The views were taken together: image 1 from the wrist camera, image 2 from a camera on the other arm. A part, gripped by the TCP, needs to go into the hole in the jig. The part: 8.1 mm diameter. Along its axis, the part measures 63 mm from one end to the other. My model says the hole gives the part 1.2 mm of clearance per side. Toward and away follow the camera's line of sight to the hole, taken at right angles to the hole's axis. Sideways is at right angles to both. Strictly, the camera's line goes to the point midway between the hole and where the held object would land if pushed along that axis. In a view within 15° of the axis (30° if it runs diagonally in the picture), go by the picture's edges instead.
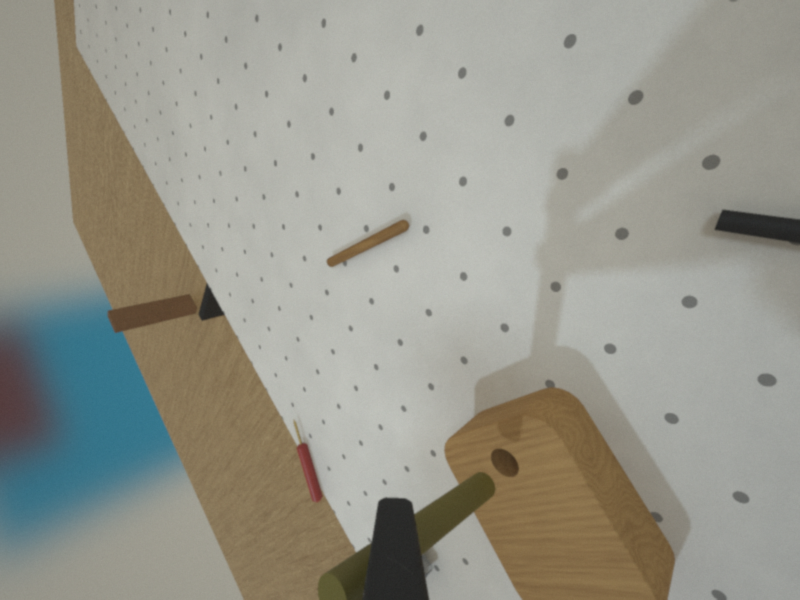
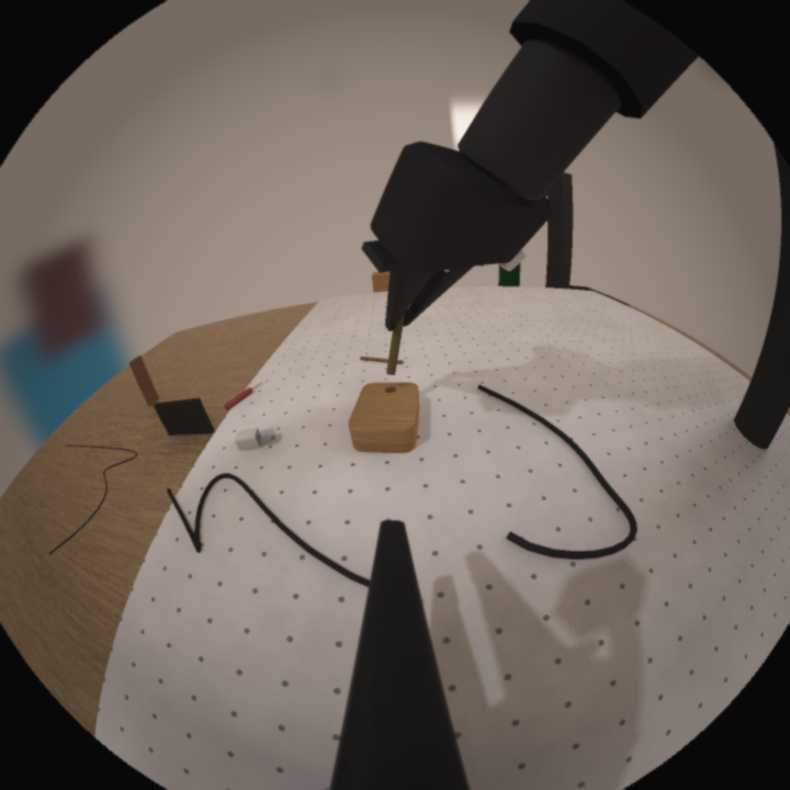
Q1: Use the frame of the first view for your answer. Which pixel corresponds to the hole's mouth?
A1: (504, 462)

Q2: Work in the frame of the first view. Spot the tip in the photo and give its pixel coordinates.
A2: (483, 485)

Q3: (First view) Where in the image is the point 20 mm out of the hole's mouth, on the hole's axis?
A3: (474, 497)

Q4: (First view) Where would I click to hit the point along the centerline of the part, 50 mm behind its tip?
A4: (378, 563)

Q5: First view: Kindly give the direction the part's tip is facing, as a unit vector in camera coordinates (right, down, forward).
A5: [0.62, 0.05, 0.79]

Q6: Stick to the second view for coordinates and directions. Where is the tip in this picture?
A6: (390, 373)

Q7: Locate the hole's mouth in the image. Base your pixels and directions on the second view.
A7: (390, 389)

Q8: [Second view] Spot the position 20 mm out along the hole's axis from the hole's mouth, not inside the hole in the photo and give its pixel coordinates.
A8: (388, 369)

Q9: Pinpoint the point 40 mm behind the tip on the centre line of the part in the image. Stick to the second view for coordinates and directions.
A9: (397, 328)

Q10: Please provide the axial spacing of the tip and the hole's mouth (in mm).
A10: 15.5 mm

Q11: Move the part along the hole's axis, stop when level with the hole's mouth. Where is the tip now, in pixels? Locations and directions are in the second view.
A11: (392, 389)

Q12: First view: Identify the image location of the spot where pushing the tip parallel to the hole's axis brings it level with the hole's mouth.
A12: (506, 459)

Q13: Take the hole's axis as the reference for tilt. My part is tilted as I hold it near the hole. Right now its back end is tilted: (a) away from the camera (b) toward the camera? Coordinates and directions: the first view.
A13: b

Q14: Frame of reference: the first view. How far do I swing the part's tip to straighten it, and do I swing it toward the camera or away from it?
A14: 16°, toward the camera

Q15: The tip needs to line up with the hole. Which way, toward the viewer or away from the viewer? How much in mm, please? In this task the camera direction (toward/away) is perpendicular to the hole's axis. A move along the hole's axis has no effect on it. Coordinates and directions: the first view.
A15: Away, 1.7 mm

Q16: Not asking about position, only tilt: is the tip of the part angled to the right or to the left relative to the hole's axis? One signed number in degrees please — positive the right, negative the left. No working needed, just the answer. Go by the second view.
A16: -14

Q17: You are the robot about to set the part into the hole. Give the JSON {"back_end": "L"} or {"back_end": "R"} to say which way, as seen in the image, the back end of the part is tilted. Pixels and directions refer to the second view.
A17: {"back_end": "R"}

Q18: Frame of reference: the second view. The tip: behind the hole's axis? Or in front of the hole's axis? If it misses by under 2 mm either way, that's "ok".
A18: ok
